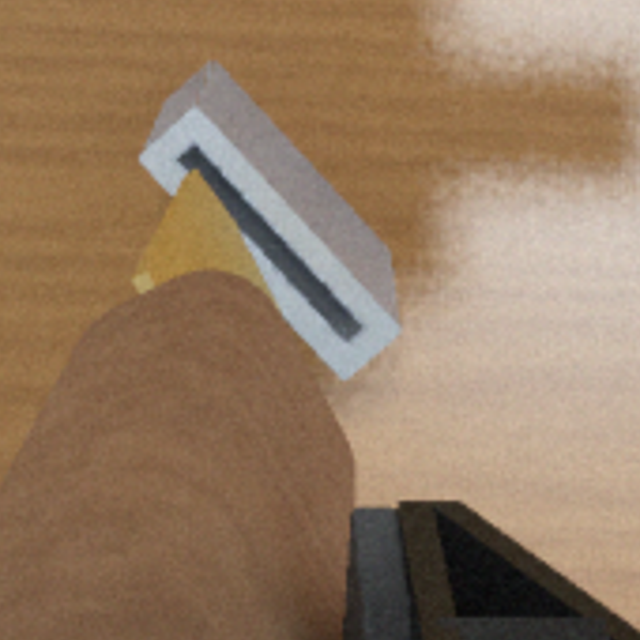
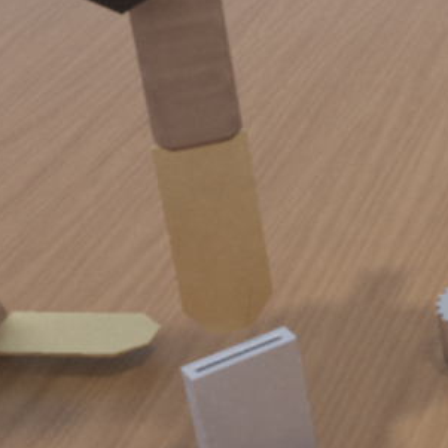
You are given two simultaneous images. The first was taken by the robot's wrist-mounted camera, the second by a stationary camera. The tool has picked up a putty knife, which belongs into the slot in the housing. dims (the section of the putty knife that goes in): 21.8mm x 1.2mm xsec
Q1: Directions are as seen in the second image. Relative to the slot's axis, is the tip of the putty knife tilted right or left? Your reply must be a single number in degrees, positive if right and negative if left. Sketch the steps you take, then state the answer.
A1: Tip at (233, 330)
50 mm back along its center line: (199, 141)
If it were straight, that would be at (194, 143)
The difference has a component of 5.4 px right
At about 4.44 px/mm, that's 5.4 / 4.44 = 1.2 mm
Its tail end leans asin(1.2 / 50) = 1° that way, so its tip points left
So: -1
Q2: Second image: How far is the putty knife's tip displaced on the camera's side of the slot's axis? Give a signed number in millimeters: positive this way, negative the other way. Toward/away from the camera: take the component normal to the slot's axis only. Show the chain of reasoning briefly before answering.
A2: The second image: tip at (233, 330), slot at (239, 352)
The first image: tip at (254, 266), slot at (270, 244)
Let g be the gap along the axis, d the offset away from the second image's camera, and s the offset to the right in the second image
s ≈ -0.2 mm
In the second image it looks 5.4 mm out along the axis: 0.87 g + 0.5 d = 5.4
In the first image it looks -1.2 mm across the axis (right is positive): -0.87 d - 0.5 s = -1.2
Solving: g = 5.3 mm, d = 1.5 mm
So: -1.5
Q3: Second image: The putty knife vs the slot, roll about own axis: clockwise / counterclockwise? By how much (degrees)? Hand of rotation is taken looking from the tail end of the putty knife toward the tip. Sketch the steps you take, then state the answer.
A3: Across its tip, its midline runs from (215, 335) to (251, 326)
Matched to the slot, that would run from (216, 337) to (250, 324)
So it's rolled about 15° clockwise
So: clockwise, 15°
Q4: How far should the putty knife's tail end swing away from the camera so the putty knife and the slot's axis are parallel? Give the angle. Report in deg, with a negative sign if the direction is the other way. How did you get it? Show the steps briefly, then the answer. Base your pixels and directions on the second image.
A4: Tip at (233, 330)
50 mm back along its center line: (199, 141)
If it were straight, that would be at (194, 143)
The difference has a component of 1.1 px away from the camera
At about 1.64 px/mm, that's 1.1 / 1.64 = 0.7 mm
Its tail end leans asin(0.7 / 50) = 1° that way, so its tip points towards the camera
So: -1
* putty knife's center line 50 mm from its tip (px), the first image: (216, 415)
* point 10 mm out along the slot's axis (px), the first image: (268, 268)
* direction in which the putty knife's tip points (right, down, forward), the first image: [0.10, -0.17, 0.98]
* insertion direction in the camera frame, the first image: [0.07, -0.18, 0.98]
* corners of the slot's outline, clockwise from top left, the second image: (193, 368), (279, 334), (283, 337), (197, 372)
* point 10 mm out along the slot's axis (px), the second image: (231, 317)
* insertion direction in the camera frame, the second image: [0.11, 0.90, 0.42]
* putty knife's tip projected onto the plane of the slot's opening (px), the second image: (237, 349)
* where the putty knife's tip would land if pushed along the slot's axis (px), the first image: (256, 253)
